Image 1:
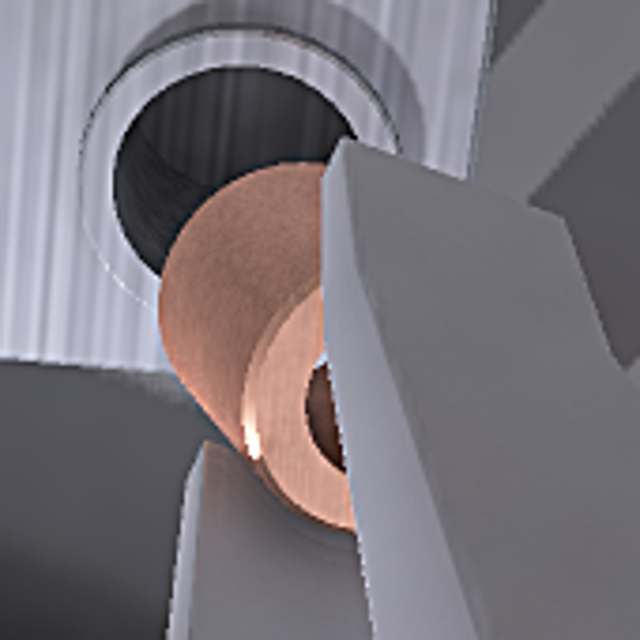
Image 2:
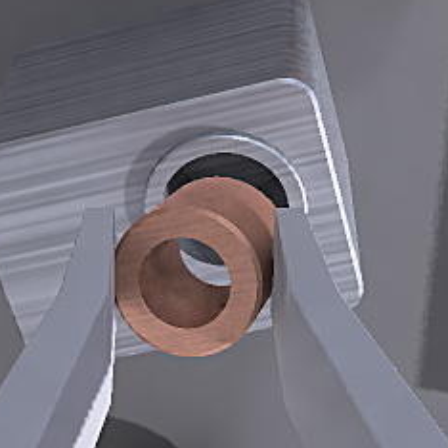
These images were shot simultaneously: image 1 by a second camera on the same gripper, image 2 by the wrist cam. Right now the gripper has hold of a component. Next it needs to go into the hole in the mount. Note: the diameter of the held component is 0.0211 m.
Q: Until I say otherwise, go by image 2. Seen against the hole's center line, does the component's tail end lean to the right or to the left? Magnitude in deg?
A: 11 degrees left
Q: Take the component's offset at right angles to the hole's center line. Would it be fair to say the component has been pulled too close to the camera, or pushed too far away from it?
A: pulled
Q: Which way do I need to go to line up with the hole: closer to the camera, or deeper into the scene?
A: Deeper into the scene.
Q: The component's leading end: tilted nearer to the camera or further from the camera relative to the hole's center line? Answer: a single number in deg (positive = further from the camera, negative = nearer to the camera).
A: 15
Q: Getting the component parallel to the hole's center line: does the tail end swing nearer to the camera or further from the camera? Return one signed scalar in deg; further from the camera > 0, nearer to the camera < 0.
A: 15
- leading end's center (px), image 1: (291, 296)
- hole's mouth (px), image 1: (240, 187)
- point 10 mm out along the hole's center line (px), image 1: (238, 231)
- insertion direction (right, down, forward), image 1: [-0.01, -0.37, 0.93]
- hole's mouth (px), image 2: (224, 210)
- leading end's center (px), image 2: (219, 245)
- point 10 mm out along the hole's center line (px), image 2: (222, 239)
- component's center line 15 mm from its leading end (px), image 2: (196, 269)
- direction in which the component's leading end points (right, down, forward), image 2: [0.26, -0.20, 0.95]
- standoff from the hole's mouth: 19.8 mm
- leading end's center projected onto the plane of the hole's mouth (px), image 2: (224, 187)
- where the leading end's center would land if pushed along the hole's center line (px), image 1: (289, 203)
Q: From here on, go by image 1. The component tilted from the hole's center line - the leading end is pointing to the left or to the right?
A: left
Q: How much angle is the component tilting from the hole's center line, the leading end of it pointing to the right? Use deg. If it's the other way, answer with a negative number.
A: -18
